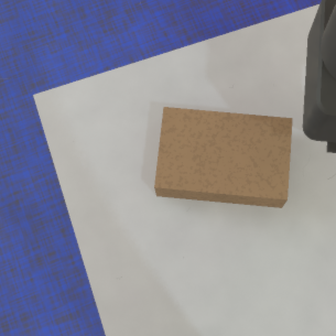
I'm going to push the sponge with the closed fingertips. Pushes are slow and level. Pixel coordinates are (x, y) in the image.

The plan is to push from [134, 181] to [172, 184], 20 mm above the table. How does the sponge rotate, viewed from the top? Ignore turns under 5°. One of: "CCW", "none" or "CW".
CCW
